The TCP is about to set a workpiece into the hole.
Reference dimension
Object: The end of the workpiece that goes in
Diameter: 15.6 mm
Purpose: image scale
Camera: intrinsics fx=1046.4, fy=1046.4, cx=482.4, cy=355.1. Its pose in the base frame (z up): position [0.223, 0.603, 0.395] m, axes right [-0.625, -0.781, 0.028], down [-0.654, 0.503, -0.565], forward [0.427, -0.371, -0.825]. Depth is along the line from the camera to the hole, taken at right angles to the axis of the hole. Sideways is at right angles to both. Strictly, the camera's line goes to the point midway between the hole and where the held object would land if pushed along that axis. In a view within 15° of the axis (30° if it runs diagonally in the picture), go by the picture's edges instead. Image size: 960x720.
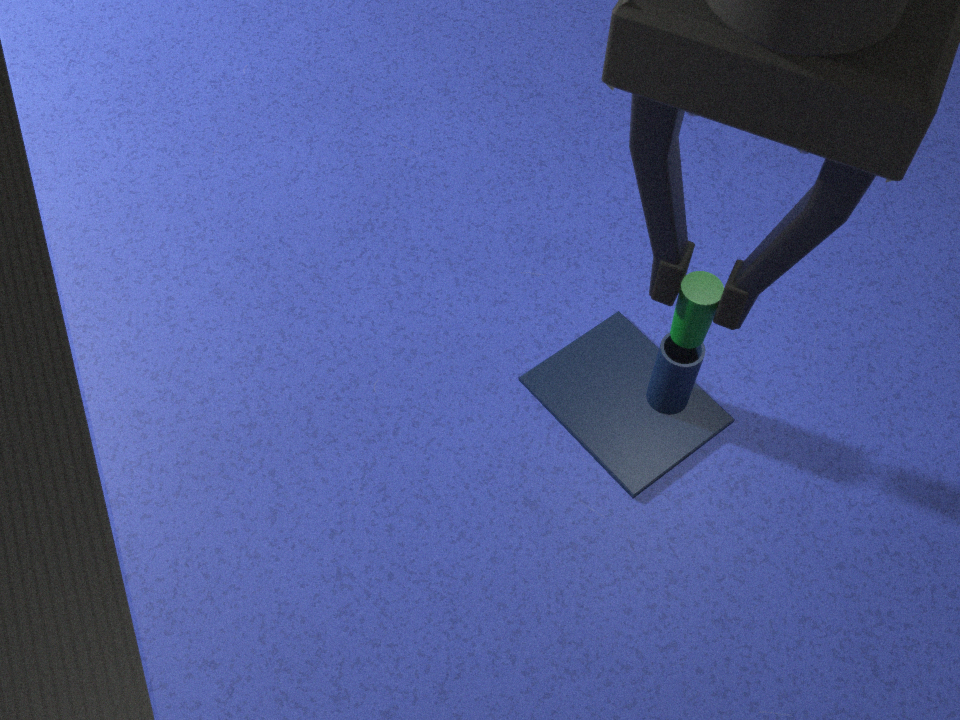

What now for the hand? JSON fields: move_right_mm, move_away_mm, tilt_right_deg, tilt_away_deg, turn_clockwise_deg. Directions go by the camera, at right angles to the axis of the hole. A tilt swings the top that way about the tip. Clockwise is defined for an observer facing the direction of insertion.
{"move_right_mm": 0.0, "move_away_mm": 0.0, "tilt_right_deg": 0, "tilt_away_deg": 0, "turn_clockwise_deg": 0}
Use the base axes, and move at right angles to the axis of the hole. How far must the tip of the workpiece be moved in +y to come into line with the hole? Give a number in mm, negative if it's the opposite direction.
0
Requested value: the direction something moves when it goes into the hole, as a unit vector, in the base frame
[0.00, 0.00, -1.00]
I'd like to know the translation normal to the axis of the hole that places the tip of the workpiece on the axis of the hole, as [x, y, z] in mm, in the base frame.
[0.0, 0.0, 0.0]
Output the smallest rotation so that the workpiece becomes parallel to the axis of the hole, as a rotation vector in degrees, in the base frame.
[0, 0, 0]
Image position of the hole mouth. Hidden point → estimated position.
(682, 348)
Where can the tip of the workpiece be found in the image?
(687, 334)
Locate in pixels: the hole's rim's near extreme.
(678, 362)
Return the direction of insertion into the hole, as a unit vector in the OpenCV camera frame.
[-0.03, 0.57, 0.82]
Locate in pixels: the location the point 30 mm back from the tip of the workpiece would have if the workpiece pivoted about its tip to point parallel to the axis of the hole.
(702, 288)
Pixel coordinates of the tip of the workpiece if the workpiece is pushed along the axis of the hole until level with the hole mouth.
(682, 348)
